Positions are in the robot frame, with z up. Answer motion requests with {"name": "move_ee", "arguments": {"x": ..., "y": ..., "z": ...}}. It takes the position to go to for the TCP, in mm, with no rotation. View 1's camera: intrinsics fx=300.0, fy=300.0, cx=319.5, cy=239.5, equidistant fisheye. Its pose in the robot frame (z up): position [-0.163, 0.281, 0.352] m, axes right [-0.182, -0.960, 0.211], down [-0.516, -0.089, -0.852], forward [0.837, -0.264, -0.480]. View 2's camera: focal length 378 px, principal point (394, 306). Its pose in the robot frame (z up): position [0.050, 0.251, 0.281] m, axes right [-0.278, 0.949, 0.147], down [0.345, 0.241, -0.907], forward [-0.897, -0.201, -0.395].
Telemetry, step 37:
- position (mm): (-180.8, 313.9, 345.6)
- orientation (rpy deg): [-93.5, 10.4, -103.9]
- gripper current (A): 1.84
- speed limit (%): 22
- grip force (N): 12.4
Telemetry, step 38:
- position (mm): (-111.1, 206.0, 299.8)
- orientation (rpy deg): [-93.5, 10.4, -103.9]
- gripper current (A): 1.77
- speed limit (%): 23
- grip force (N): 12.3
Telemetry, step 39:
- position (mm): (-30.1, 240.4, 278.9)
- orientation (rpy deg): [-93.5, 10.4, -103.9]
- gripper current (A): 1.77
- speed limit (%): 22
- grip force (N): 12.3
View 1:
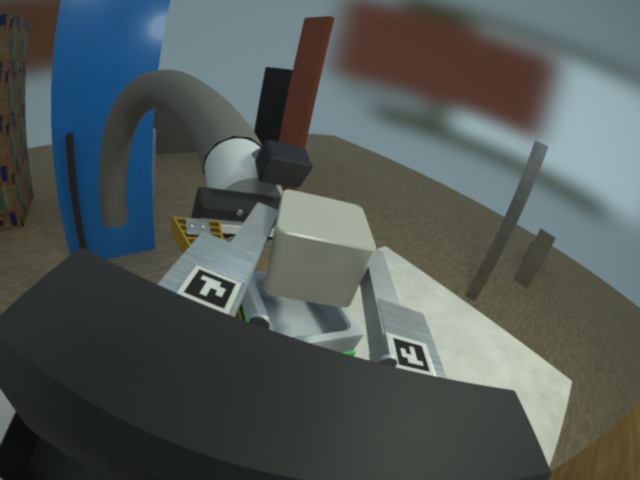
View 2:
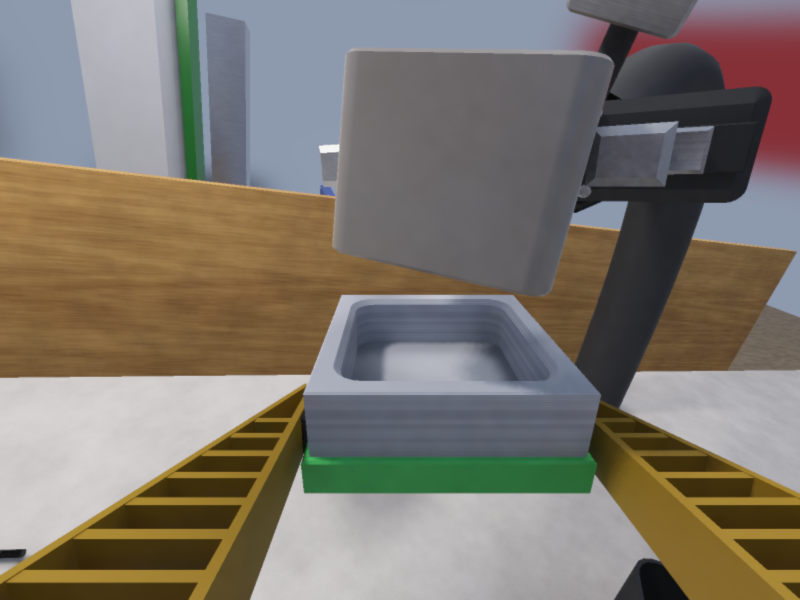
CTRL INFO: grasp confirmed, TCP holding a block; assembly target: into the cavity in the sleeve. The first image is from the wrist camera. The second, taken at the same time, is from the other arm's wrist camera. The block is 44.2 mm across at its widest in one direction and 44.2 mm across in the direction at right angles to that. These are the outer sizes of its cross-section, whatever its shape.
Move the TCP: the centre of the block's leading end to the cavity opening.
{"name": "move_ee", "arguments": {"x": -30.7, "y": 239.9, "z": 258.4}}
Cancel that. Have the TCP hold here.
{"name": "move_ee", "arguments": {"x": -30.1, "y": 240.4, "z": 278.9}}
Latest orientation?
[-93.5, 10.4, -103.9]
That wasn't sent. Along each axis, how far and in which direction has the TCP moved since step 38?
(81.0, 34.4, -20.9)
